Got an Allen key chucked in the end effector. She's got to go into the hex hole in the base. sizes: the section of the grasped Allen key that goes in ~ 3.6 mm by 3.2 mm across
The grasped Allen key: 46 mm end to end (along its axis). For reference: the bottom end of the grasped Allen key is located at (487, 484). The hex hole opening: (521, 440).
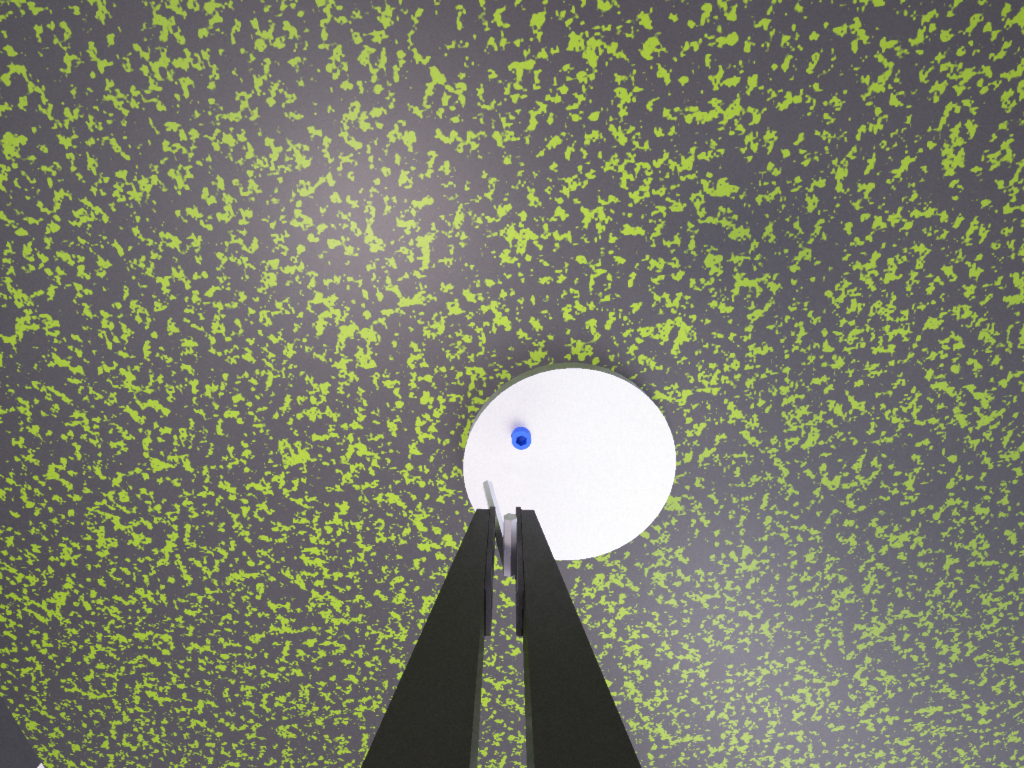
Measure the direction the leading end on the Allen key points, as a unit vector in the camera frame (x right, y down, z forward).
[-0.17, -0.31, 0.93]
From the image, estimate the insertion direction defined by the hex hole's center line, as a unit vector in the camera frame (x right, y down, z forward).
[0.00, -0.30, 0.95]
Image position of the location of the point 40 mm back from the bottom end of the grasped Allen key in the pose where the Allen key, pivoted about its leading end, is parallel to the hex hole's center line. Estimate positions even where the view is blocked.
(481, 556)
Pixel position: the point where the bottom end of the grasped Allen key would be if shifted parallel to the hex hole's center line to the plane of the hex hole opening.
(488, 465)
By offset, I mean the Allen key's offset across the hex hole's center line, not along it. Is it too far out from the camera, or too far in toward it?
Too far out from the camera, 10.3 mm.
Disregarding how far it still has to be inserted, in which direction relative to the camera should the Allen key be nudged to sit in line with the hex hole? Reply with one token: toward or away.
toward
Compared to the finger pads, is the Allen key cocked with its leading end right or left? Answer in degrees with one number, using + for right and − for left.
-10
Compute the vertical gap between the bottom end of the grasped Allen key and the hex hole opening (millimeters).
14.7 mm
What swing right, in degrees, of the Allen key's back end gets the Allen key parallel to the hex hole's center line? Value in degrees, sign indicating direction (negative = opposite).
-10
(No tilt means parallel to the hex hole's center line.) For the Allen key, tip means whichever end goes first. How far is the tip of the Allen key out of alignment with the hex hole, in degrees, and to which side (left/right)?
10 degrees, left
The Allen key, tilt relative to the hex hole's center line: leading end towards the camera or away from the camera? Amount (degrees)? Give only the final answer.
Towards, 1 degree
